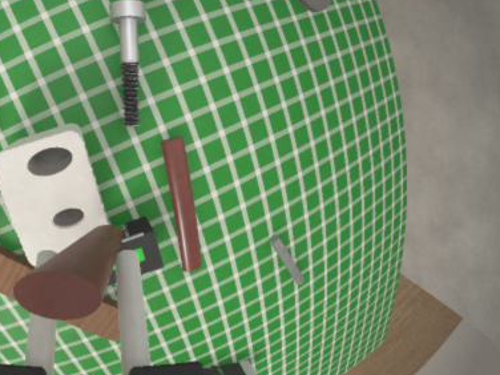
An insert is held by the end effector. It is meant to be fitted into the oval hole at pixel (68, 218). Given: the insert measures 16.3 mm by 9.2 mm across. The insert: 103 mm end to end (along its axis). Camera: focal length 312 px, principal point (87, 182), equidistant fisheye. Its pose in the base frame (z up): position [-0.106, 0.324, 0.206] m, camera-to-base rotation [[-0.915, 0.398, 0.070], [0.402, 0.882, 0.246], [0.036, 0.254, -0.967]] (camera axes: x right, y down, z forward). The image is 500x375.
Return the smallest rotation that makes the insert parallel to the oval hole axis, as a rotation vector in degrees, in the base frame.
[-21, -3, 0]

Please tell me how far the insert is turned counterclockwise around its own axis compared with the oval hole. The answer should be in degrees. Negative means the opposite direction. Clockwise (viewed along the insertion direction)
-17

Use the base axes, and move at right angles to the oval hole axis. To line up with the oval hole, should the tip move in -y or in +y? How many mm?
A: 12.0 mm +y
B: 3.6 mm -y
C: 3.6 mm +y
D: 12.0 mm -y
D

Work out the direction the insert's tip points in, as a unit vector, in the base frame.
[-0.05, 0.35, -0.93]

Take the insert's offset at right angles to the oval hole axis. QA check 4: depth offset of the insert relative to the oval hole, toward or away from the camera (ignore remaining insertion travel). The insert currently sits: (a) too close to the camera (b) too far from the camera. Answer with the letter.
b

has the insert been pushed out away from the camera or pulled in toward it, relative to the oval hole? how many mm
pushed out away from the camera, 6.2 mm

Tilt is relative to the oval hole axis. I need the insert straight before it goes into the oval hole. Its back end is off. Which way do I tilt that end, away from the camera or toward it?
Away from the camera.

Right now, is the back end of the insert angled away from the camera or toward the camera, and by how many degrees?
Toward the camera, 19 degrees

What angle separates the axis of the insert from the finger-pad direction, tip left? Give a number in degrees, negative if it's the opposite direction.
-9

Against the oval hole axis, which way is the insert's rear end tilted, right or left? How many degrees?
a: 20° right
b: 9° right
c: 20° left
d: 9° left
d

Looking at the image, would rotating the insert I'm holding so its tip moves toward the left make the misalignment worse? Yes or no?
No

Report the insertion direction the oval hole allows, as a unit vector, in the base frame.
[0.00, 0.00, -1.00]

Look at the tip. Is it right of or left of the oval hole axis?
Right

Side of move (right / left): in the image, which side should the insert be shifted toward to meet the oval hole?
Left

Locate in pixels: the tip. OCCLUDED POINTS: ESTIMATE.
(107, 233)

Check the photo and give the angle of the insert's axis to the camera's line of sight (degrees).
8

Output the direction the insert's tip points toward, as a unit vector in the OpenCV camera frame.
[0.15, 0.06, 0.99]

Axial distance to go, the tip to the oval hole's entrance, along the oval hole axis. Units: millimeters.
10.8 mm

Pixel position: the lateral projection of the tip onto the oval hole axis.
(68, 226)

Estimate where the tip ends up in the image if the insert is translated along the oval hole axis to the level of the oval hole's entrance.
(105, 225)

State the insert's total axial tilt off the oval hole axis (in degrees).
21
